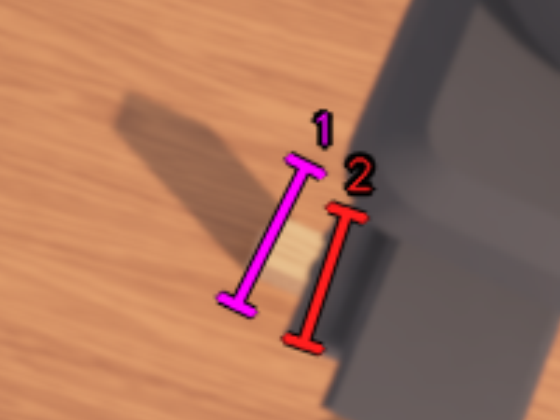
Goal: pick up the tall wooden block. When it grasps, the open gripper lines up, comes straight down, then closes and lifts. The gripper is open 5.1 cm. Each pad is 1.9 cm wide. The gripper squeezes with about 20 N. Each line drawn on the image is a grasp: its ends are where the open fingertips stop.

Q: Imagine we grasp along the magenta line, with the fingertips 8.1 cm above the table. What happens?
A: The fingers miss it, and close on air.
